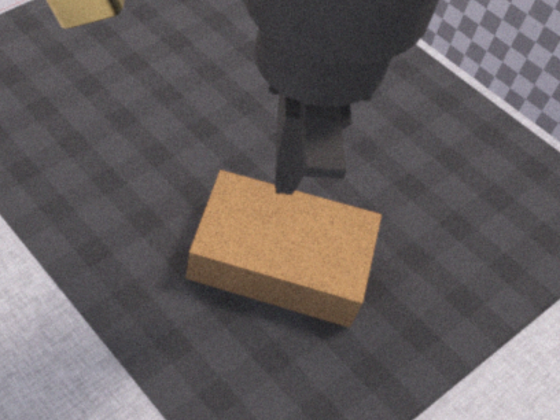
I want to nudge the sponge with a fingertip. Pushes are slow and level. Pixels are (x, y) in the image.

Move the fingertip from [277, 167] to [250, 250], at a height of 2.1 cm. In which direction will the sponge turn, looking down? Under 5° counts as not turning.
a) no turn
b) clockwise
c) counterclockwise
c
